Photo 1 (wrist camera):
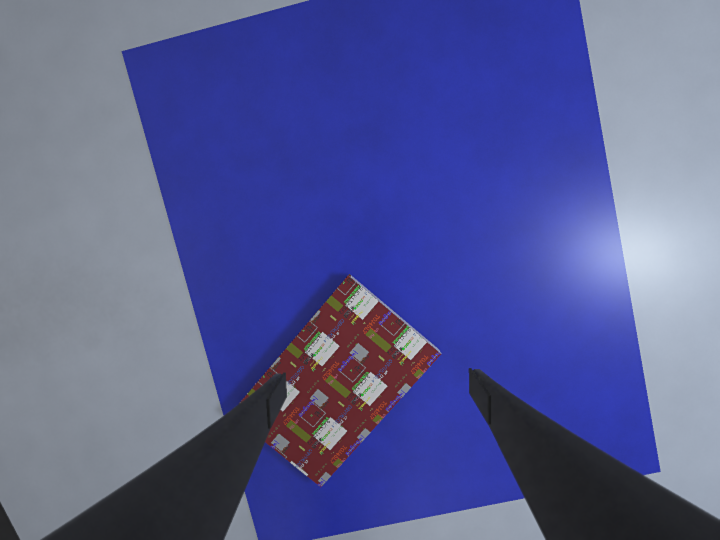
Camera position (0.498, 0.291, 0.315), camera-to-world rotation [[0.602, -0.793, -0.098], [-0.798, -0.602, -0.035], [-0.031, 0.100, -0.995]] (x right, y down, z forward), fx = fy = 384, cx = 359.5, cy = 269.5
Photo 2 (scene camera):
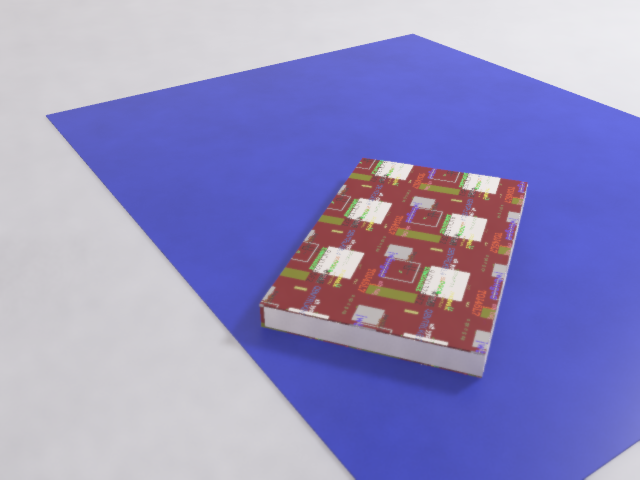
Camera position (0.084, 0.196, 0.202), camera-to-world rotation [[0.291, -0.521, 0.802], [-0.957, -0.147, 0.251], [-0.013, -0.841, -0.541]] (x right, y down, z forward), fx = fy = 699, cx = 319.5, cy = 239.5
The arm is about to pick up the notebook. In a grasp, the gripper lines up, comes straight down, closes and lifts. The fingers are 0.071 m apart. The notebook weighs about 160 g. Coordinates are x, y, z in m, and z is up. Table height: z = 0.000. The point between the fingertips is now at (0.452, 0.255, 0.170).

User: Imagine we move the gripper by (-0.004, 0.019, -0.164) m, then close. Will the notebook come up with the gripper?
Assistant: No.

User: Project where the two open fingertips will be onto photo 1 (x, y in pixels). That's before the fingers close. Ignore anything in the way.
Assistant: (309, 295) and (396, 292)

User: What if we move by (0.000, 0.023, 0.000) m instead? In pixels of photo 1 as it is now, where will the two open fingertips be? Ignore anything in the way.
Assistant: (238, 349) and (421, 344)

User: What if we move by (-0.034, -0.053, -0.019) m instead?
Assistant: (345, 494) and (502, 492)
